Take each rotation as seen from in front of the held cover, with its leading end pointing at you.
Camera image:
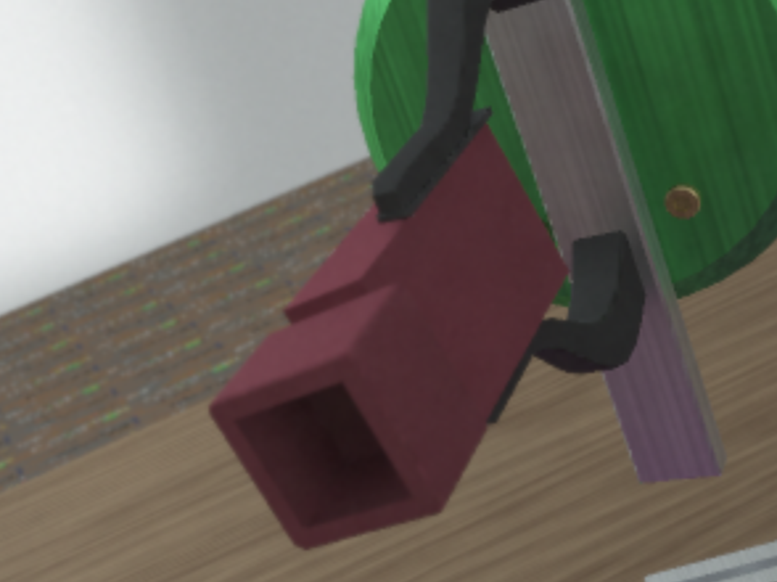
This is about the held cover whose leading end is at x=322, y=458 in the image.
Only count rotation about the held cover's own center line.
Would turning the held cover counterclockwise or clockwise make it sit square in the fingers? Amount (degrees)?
10.1° clockwise
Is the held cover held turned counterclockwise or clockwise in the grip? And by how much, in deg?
10.1° counterclockwise
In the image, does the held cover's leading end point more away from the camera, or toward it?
toward
